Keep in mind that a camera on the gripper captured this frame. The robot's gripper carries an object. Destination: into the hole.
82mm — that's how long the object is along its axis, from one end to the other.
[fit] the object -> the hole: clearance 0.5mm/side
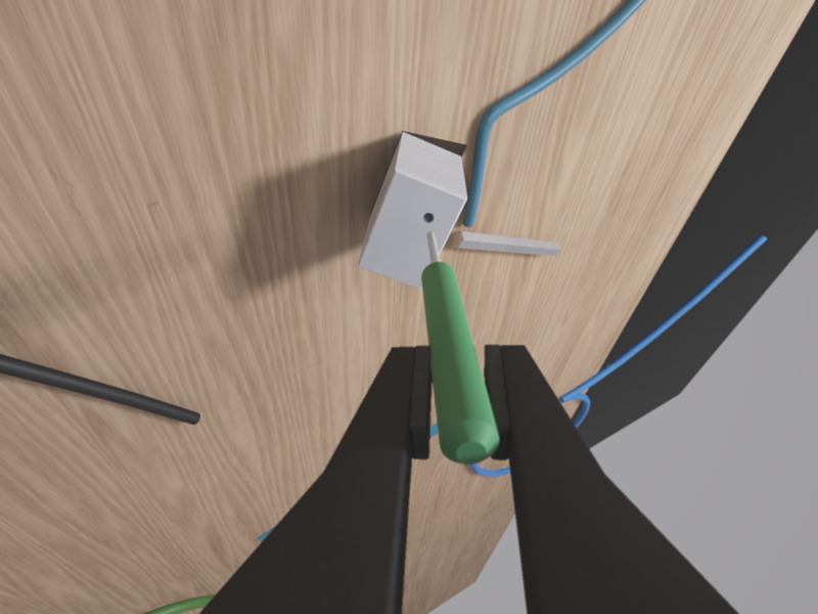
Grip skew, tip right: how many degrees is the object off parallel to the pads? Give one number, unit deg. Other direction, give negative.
-6
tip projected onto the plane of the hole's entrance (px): (430, 219)
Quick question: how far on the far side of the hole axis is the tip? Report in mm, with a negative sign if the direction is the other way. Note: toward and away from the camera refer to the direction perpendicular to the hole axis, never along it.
0.4
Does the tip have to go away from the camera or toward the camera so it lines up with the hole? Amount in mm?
toward, 0.4 mm
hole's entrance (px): (428, 217)
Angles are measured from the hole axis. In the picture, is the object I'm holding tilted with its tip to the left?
Yes
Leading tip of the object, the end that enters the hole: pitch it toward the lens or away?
Toward the lens
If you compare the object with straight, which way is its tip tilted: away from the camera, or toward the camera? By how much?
Away from the camera, 7 degrees
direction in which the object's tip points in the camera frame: [-0.02, -0.46, 0.89]
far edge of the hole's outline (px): (428, 222)
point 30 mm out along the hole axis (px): (427, 270)
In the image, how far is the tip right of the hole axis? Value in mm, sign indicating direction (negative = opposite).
0.4
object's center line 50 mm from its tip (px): (446, 322)
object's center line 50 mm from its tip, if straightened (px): (427, 348)
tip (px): (429, 231)
